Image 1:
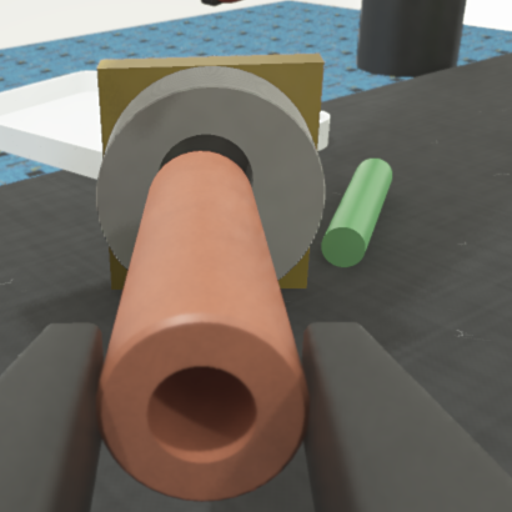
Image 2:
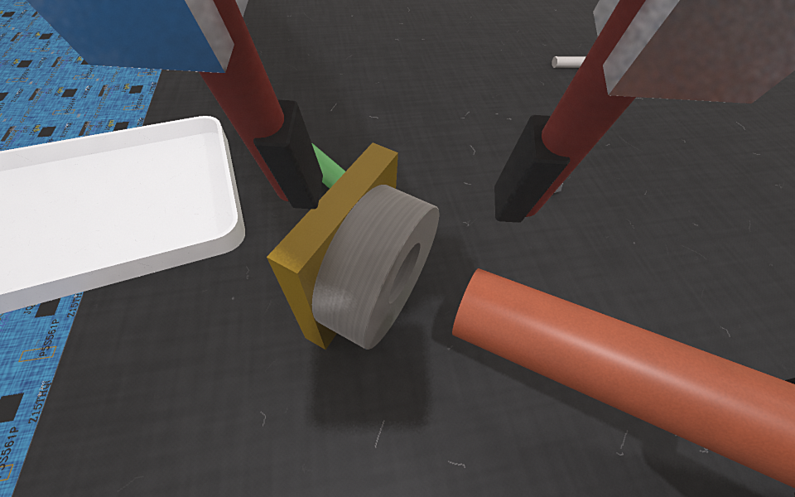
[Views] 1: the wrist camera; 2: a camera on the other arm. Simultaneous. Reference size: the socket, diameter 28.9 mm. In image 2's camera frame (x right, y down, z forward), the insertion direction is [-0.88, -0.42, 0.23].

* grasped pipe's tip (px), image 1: (200, 205)
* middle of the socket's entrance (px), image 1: (204, 181)
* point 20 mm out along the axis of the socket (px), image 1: (205, 206)
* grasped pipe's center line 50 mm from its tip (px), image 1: (200, 261)
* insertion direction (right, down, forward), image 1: [0.07, -0.53, 0.84]
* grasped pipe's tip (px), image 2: (466, 301)
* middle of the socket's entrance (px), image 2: (405, 273)
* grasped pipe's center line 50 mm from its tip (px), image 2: (600, 356)
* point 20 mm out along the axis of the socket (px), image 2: (447, 294)
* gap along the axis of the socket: 28.3 mm
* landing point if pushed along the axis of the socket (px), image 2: (404, 271)
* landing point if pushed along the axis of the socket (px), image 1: (200, 170)
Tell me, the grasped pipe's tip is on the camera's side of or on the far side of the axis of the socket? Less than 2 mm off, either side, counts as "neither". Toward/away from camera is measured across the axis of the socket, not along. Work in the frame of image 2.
camera's side
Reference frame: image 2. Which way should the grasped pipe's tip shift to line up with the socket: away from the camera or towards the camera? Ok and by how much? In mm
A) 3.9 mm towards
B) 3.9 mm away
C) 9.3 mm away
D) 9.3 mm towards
B
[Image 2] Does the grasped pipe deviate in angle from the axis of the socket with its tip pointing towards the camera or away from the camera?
away
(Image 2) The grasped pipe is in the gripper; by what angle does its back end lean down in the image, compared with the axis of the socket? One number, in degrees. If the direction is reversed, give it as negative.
-4
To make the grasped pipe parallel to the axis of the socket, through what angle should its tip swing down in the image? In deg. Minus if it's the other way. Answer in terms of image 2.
-4
